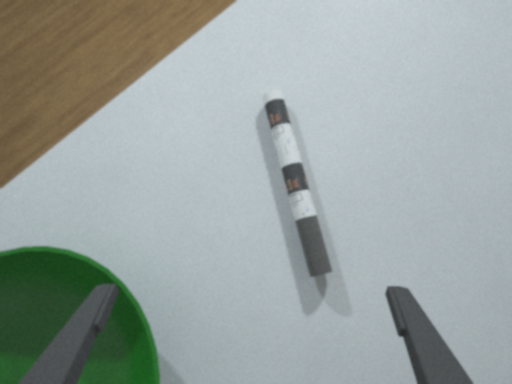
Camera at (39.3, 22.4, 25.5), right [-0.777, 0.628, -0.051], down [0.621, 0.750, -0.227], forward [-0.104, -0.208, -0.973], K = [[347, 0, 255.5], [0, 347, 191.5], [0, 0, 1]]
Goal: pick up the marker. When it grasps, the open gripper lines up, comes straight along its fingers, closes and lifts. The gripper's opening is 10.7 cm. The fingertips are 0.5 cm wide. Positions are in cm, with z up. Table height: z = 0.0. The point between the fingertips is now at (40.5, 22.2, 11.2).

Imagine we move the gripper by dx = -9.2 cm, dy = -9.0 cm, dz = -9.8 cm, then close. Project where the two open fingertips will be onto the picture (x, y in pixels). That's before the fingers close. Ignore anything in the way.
(207, 108) and (349, 105)

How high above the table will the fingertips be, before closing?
1.5 cm

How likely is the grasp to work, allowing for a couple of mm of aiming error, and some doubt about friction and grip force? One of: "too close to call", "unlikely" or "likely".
too close to call

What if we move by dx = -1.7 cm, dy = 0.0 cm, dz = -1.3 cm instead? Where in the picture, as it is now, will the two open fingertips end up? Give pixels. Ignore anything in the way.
(161, 261) and (405, 262)

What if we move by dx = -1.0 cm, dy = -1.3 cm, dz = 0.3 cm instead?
(117, 245) and (384, 246)

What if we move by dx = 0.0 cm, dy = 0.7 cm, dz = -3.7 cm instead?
(157, 296) and (372, 297)

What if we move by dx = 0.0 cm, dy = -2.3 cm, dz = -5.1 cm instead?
(134, 250) and (326, 250)

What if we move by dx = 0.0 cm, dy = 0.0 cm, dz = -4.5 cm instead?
(154, 284) and (358, 285)

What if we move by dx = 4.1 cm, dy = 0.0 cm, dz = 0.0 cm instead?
(31, 355) and (305, 360)

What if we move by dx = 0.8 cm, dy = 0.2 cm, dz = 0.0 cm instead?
(105, 304) and (374, 307)

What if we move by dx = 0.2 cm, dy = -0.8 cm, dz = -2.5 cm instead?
(127, 275) and (353, 276)
